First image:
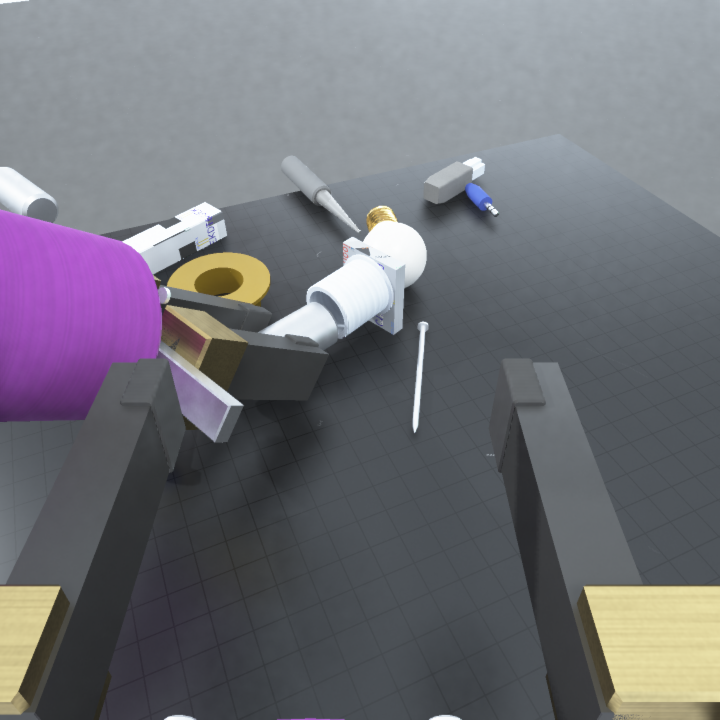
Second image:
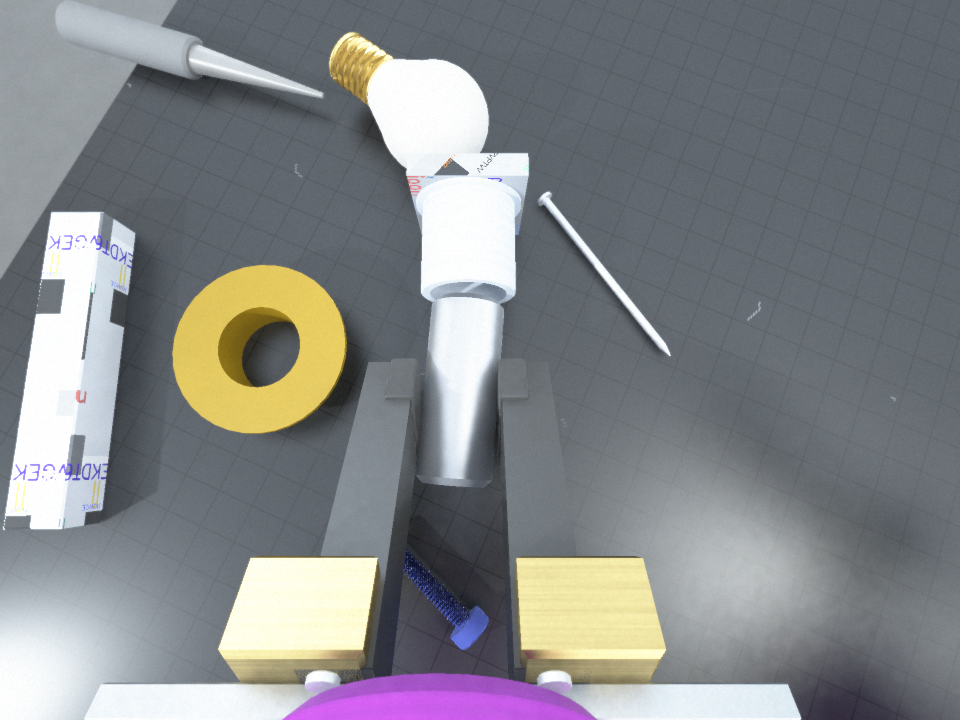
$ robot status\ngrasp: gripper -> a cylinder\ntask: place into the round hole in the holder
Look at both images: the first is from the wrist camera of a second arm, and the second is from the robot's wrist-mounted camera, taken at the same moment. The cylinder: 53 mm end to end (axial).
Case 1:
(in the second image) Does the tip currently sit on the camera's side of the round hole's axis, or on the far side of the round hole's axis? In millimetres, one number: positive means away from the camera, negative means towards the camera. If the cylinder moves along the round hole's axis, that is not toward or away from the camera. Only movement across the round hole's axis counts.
4.5
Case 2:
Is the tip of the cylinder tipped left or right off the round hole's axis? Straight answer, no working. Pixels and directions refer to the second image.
right
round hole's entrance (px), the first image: (326, 312)
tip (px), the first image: (325, 321)
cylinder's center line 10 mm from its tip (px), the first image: (308, 331)
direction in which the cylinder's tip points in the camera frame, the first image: [0.74, -0.48, 0.48]
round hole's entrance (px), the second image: (468, 294)
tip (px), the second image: (468, 301)
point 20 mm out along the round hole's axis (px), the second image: (468, 362)
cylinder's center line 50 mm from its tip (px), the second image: (454, 472)
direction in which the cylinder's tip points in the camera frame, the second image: [0.08, -0.98, 0.19]
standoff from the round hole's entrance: 0.8 mm
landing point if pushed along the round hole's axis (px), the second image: (468, 299)
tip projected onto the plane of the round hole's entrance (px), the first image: (327, 320)
